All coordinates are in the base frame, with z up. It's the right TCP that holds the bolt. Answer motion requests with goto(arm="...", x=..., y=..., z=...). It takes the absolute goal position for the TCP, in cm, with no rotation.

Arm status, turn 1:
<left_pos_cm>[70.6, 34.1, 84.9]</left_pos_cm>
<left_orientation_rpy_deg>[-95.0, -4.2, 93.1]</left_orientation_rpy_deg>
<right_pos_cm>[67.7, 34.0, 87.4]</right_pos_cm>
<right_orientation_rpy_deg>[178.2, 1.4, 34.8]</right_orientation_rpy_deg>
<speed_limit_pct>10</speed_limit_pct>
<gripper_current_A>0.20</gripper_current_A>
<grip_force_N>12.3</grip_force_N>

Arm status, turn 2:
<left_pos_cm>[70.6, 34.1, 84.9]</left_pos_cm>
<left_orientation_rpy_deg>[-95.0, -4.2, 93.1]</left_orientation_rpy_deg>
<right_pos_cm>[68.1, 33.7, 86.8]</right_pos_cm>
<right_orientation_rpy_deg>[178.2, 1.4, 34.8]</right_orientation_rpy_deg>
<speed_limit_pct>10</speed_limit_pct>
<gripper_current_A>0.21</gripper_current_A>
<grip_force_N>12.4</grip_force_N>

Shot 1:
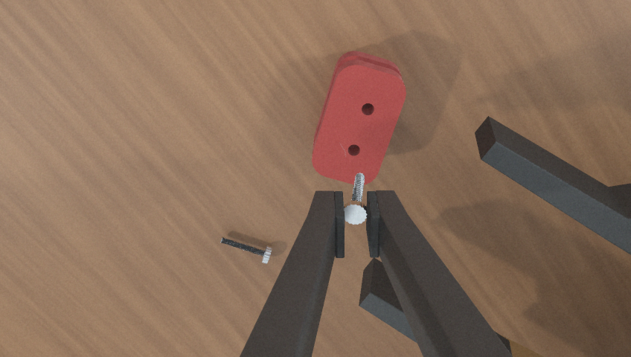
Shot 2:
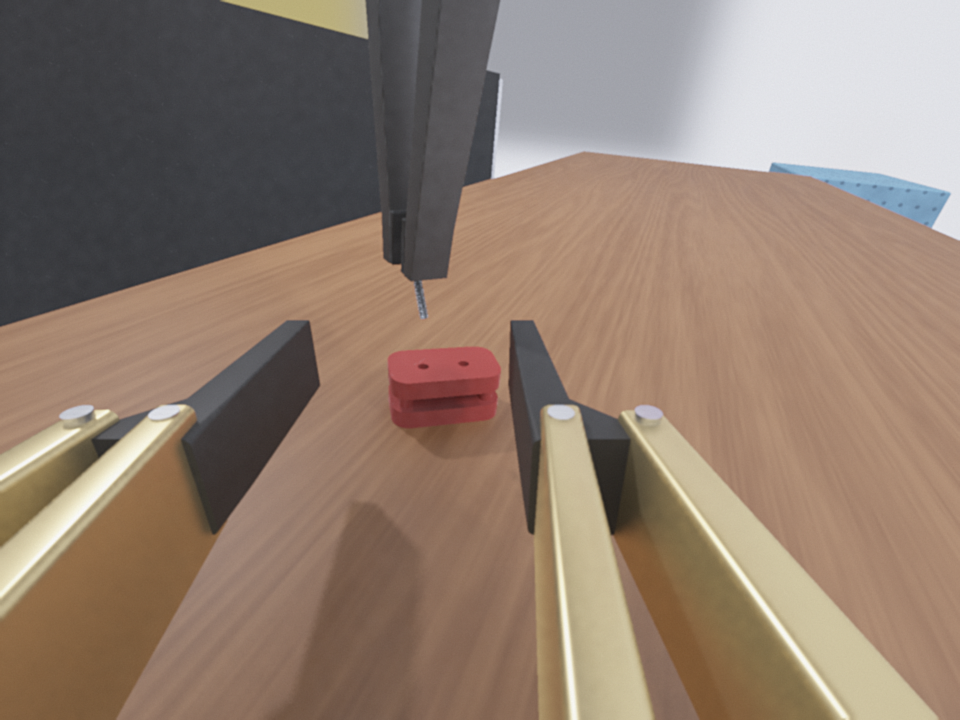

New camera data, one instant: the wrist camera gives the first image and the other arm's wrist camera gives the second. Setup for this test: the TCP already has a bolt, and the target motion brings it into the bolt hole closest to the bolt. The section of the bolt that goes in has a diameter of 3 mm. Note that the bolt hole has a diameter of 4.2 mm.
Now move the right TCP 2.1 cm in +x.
goto(arm="right", x=70.2, y=33.7, z=86.8)
